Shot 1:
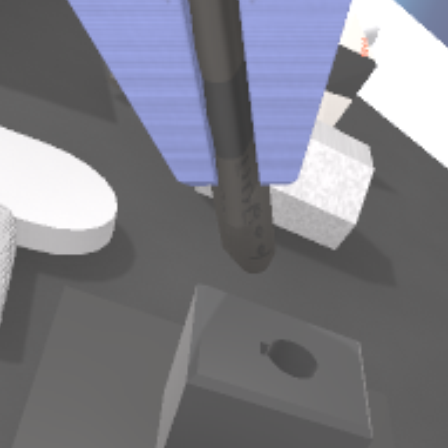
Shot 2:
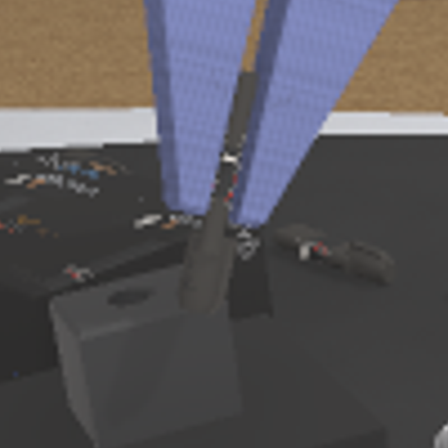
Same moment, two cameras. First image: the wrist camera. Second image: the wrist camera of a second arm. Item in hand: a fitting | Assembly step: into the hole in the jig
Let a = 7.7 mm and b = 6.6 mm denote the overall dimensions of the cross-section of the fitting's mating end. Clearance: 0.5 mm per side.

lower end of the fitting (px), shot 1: (254, 262)
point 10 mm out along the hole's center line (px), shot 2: (119, 242)
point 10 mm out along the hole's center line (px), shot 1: (323, 298)
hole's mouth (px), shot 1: (293, 359)
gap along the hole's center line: 1.6 mm
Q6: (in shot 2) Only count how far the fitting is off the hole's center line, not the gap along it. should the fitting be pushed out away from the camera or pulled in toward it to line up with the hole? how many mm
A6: pushed out away from the camera, 15.3 mm
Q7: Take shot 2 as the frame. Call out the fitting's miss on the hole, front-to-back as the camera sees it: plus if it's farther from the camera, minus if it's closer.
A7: -15.3 mm
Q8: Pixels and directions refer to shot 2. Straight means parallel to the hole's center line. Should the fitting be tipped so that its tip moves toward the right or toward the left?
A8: Its tip should move toward the right.
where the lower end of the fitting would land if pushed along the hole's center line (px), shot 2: (195, 320)
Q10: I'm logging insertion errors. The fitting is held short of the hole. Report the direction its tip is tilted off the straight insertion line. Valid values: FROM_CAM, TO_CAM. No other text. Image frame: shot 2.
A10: TO_CAM
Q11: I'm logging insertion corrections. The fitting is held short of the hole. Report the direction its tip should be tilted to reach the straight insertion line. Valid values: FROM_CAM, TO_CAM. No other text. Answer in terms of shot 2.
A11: FROM_CAM
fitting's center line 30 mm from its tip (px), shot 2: (233, 131)
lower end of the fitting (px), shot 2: (194, 311)
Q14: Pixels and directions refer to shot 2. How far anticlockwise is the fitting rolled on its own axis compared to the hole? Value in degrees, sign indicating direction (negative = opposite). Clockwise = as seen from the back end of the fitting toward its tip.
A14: -16
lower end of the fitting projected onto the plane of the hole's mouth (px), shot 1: (251, 271)
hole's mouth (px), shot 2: (128, 297)
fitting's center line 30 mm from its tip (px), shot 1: (221, 26)
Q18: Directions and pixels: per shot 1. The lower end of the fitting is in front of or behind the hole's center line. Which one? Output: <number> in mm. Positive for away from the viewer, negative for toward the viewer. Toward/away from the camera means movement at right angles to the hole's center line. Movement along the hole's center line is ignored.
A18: 15.2
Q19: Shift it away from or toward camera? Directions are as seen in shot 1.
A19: Toward
